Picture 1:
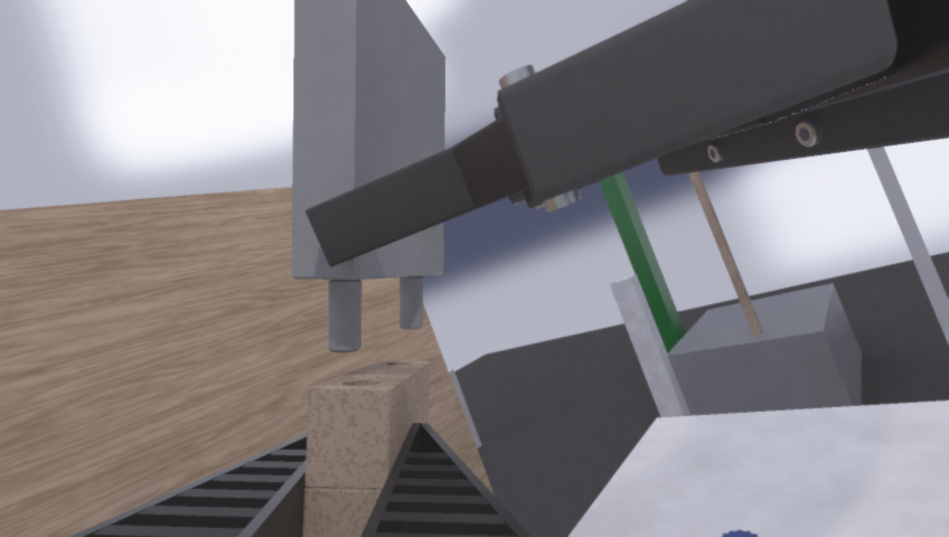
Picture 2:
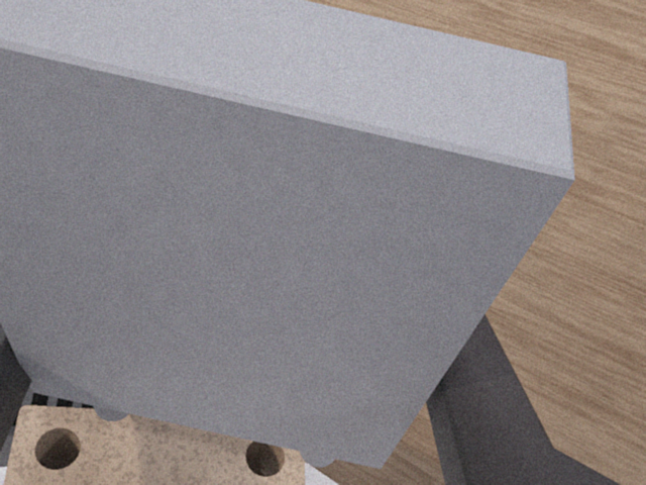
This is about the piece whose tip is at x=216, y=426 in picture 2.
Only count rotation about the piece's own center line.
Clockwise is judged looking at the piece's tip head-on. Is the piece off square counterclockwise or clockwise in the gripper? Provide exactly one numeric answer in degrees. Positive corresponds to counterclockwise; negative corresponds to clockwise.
12.4

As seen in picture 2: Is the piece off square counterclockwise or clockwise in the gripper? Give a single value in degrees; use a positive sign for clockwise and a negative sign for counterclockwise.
12.4

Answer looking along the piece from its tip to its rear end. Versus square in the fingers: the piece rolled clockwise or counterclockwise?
counterclockwise
